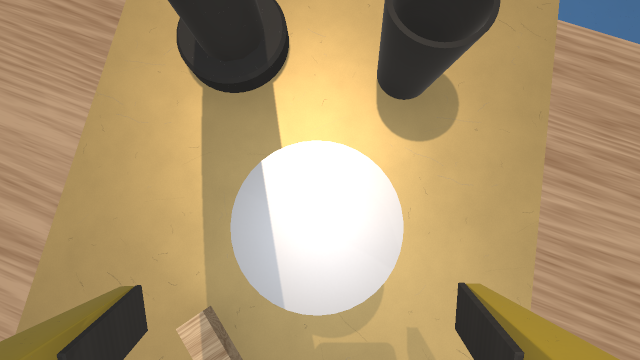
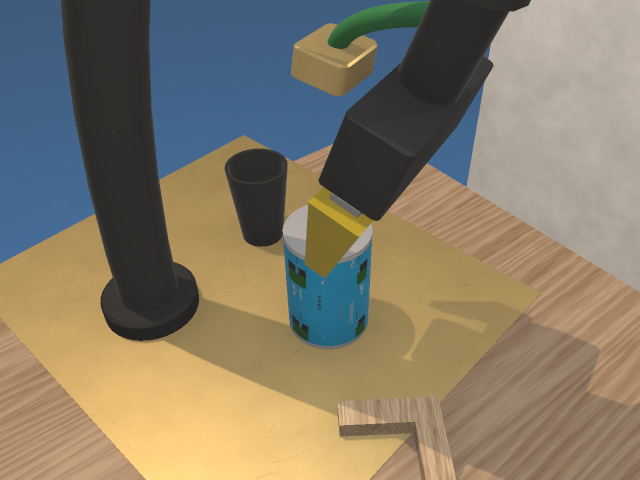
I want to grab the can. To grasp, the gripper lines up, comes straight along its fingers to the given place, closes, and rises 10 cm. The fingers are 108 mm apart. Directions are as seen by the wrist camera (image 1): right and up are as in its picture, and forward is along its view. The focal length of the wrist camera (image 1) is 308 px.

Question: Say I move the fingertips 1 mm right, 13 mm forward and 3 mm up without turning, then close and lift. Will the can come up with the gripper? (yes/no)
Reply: no

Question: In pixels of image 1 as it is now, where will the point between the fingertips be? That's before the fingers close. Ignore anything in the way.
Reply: (304, 285)
